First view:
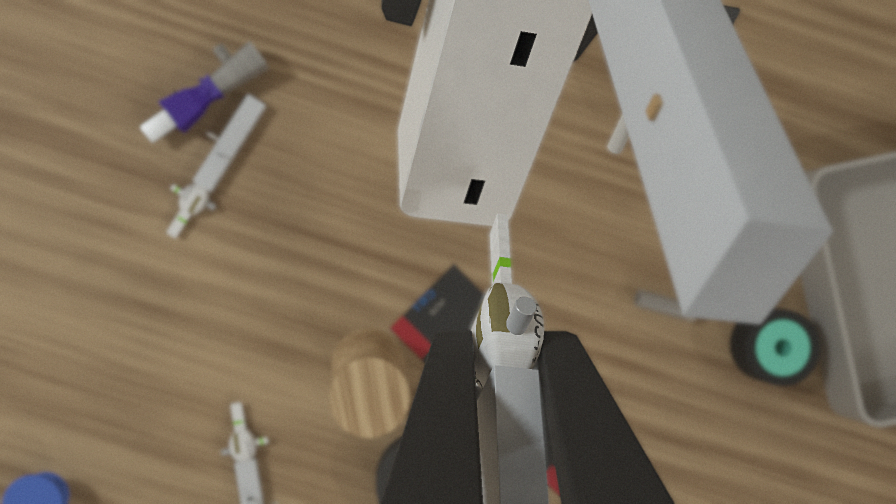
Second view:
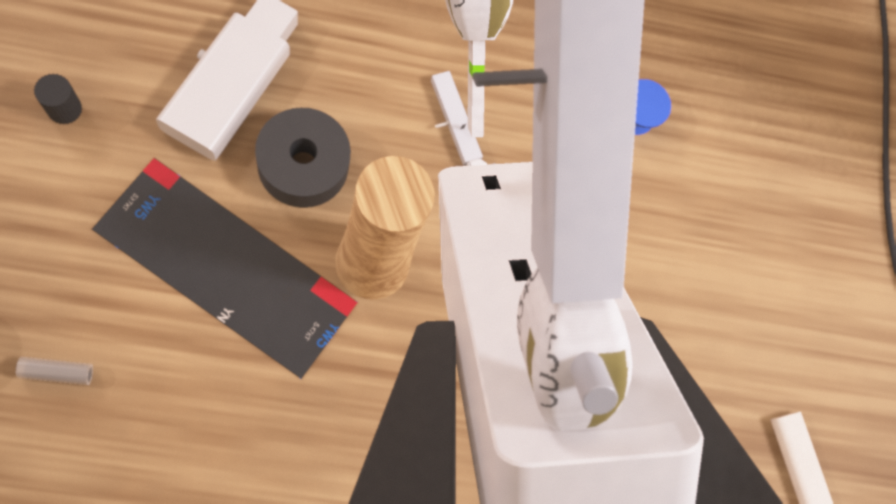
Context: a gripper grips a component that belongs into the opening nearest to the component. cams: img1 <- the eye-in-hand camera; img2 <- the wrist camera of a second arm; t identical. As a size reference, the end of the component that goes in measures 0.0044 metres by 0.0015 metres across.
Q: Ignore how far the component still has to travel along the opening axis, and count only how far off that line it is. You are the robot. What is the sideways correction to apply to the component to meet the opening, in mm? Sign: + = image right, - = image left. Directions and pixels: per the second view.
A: +2.0 mm

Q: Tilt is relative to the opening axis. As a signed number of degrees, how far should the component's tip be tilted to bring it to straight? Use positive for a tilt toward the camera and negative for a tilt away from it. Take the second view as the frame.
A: -5°

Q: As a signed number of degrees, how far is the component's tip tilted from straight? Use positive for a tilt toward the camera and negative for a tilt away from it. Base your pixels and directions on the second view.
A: +5°

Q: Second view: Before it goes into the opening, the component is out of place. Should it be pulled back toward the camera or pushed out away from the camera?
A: Pushed out

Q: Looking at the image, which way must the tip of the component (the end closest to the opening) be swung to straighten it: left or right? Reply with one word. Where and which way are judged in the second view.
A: right

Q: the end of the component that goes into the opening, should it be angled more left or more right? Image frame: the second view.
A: right
